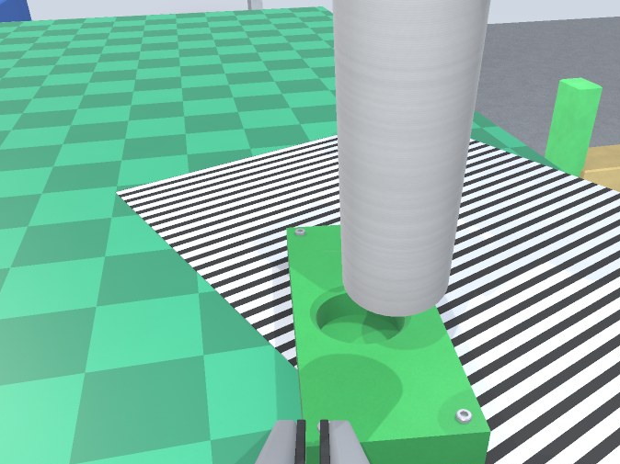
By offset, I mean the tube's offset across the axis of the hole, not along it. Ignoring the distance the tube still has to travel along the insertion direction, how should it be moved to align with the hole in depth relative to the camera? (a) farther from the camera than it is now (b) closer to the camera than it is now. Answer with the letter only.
a
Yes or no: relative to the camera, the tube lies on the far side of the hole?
No
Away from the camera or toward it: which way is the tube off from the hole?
toward
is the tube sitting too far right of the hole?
yes
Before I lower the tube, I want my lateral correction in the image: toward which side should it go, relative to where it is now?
The left.
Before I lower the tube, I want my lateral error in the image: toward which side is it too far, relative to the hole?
The right.
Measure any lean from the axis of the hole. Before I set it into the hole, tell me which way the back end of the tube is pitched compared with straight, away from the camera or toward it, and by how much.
Toward the camera by 13°
